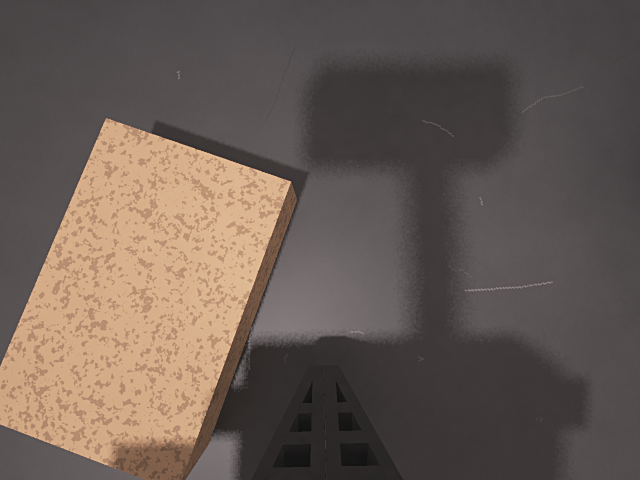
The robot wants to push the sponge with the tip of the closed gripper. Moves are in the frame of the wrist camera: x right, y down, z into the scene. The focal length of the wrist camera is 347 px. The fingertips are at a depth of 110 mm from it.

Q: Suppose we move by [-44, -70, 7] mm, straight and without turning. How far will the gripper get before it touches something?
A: About 30 mm

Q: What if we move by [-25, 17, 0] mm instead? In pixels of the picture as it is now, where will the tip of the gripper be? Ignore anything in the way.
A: [246, 436]

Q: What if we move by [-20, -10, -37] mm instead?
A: [233, 409]
